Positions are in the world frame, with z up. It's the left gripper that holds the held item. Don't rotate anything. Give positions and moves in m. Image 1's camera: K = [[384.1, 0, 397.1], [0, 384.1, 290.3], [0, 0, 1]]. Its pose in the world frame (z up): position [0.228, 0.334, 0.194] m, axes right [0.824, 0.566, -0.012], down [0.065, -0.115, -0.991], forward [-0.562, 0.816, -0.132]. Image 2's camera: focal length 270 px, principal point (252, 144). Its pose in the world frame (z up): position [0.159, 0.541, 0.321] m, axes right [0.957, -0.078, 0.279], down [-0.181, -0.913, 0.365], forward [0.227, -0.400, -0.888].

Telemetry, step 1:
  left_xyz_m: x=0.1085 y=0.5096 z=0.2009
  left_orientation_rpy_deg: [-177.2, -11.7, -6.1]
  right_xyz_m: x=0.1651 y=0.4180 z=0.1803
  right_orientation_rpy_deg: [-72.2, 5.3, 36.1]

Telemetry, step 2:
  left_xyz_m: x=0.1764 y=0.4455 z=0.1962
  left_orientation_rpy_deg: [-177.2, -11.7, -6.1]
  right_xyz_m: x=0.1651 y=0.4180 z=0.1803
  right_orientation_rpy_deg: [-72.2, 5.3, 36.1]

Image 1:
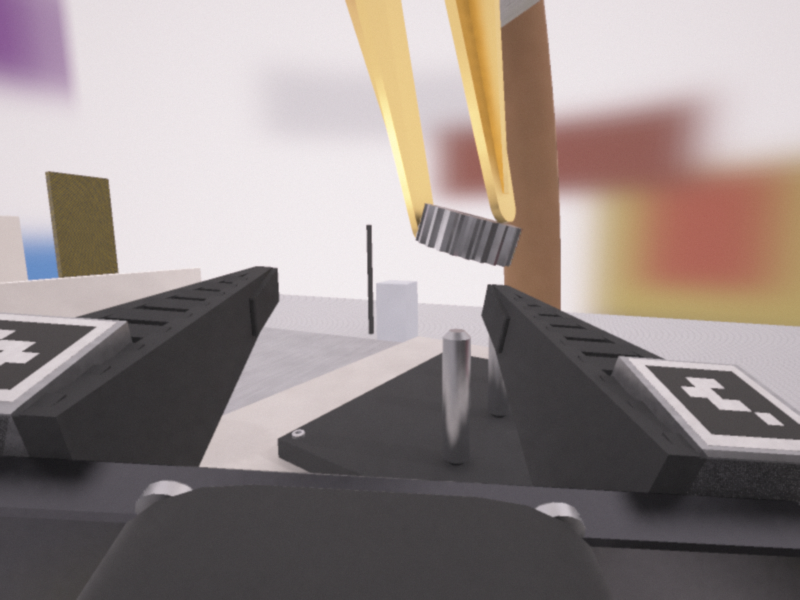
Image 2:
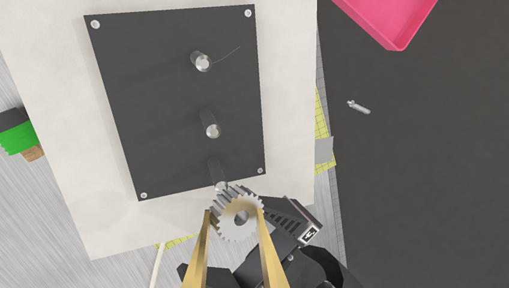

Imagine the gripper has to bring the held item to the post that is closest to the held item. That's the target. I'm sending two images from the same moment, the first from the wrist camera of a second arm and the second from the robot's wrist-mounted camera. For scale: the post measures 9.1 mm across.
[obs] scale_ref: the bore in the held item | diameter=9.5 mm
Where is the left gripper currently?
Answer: x=0.1764 y=0.4455 z=0.1962
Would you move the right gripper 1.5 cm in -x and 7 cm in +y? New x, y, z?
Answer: x=0.1501 y=0.4880 z=0.1803
